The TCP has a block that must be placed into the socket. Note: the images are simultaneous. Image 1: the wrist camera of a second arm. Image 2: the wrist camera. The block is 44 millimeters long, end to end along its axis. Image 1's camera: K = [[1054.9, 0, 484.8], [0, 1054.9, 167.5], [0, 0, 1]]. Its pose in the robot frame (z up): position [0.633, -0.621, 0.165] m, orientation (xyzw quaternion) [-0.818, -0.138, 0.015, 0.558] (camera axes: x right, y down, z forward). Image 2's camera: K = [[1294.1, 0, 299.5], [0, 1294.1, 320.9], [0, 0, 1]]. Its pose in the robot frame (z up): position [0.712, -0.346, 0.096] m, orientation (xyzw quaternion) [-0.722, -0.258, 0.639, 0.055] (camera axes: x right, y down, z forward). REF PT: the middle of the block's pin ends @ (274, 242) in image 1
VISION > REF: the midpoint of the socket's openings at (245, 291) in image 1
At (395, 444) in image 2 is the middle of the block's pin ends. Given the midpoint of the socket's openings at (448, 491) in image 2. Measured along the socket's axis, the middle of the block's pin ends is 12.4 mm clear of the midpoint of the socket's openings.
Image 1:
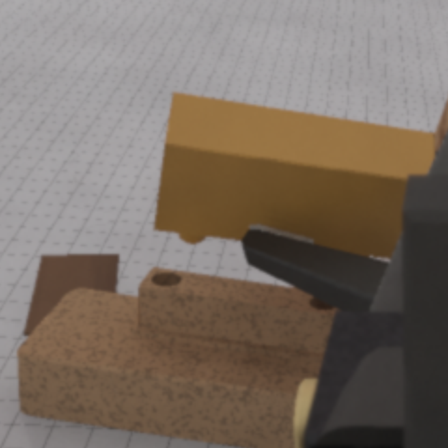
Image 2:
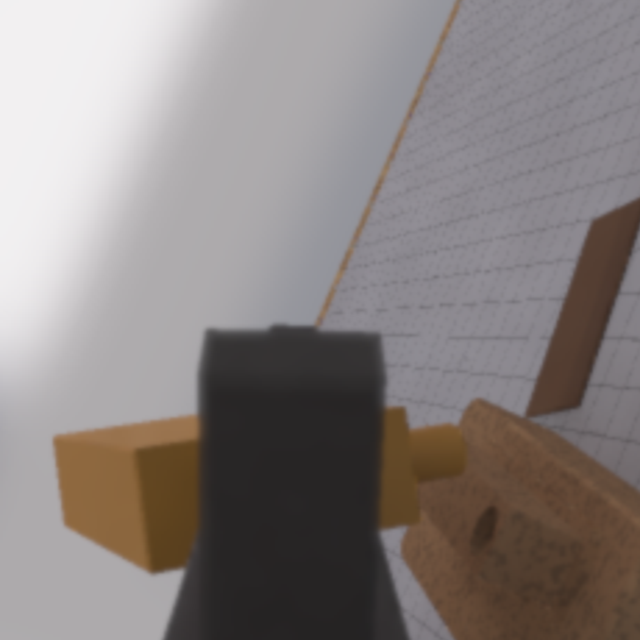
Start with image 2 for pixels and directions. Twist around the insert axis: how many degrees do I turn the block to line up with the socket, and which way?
14°, clockwise

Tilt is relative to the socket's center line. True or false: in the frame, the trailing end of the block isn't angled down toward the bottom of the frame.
False

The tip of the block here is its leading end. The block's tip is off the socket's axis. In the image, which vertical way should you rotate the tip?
Down

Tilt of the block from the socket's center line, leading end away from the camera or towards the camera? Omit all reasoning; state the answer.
Away

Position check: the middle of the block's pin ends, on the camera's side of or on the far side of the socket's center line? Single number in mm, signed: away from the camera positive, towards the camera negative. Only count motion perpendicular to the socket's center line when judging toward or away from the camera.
-6.3

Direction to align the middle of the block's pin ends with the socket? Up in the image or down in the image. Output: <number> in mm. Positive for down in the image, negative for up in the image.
3.2

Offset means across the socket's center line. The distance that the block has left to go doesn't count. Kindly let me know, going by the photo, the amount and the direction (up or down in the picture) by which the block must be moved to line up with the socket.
Down, 3.2 mm

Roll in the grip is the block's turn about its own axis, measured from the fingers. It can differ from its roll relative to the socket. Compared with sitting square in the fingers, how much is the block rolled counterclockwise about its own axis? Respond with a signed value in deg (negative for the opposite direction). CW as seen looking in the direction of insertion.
24

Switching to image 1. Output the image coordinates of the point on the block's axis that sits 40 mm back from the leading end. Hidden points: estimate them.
(303, 149)

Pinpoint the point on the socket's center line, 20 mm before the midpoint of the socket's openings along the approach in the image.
(248, 218)

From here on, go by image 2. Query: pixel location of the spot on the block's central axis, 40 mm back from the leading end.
(125, 489)

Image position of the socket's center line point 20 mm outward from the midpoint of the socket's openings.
(330, 439)

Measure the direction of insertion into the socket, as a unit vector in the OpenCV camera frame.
[0.90, 0.41, 0.18]

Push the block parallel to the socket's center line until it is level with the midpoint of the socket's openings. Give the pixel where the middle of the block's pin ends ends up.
(469, 477)

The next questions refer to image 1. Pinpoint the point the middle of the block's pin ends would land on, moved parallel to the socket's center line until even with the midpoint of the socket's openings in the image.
(272, 286)

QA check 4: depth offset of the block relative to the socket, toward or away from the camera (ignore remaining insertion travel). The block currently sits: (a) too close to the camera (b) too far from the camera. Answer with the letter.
b

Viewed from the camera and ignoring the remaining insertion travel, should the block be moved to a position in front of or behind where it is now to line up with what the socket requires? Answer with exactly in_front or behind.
in_front

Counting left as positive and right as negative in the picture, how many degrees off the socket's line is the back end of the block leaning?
-7°

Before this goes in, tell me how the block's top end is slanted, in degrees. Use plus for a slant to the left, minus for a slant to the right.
-7°
